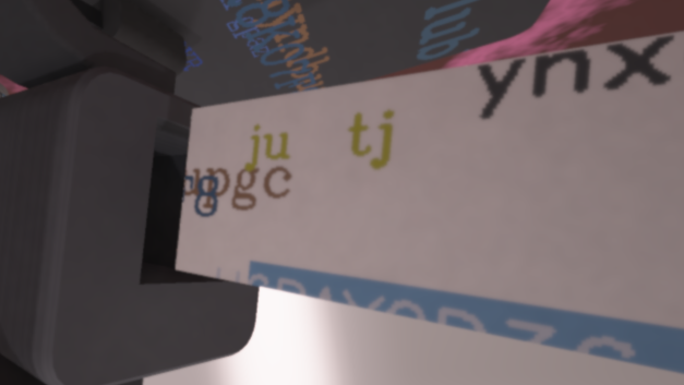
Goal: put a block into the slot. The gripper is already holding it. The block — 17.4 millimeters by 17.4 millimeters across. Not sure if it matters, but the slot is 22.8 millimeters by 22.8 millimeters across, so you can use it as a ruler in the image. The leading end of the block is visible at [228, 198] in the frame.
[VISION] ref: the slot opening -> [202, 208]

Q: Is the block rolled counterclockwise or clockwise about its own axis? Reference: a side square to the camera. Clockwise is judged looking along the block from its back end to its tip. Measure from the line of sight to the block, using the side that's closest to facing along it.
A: clockwise

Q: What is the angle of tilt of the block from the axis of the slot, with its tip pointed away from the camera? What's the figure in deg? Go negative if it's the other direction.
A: 0

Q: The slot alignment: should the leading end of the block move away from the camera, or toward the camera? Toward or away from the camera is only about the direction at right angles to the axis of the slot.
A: away

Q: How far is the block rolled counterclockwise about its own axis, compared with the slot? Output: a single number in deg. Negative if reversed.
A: 0

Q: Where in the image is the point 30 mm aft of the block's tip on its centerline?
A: [559, 211]

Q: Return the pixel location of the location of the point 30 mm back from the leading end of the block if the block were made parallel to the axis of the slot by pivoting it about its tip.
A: [559, 210]

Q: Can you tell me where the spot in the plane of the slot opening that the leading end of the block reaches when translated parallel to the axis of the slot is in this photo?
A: [168, 196]

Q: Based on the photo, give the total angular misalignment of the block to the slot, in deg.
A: 0°
